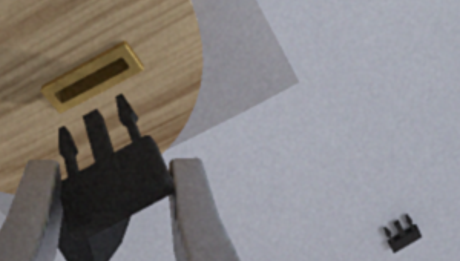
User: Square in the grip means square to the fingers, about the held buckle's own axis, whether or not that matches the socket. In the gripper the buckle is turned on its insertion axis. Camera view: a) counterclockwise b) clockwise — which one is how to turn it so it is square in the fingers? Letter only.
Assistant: b

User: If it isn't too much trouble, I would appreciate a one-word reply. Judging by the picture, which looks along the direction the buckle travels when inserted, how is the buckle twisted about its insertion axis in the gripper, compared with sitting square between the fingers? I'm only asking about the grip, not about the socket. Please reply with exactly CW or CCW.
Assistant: CCW

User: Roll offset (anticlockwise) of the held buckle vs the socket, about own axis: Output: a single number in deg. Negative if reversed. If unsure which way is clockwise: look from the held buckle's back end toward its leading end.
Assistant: -4

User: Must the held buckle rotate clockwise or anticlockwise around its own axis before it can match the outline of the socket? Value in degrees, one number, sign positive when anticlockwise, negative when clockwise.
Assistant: 4

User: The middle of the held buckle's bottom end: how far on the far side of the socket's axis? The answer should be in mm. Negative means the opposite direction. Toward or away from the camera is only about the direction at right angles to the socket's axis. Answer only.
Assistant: 7.0

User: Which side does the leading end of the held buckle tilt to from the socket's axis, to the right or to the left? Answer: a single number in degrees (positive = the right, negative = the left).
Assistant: -12
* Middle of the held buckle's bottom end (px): [92, 115]
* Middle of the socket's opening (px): [91, 81]
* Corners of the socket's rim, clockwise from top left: [52, 93], [122, 56], [130, 68], [61, 104]
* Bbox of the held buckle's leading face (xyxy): [57, 92, 128, 137]
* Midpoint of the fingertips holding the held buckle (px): [115, 181]
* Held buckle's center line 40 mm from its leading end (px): [118, 201]
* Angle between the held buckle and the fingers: 14 degrees
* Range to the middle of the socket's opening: 17.7 cm
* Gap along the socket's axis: 10.2 mm
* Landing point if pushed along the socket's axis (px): [93, 98]
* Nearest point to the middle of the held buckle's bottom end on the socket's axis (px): [89, 98]
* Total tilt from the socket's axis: 12 degrees
